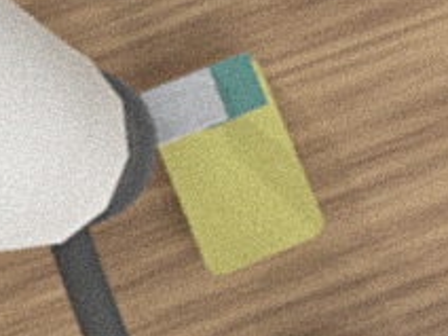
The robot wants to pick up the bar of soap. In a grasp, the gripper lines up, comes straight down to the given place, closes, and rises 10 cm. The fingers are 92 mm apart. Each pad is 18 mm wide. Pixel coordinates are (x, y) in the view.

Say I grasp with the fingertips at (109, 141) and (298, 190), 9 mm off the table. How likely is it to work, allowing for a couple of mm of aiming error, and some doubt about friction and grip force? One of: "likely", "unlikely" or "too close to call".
unlikely
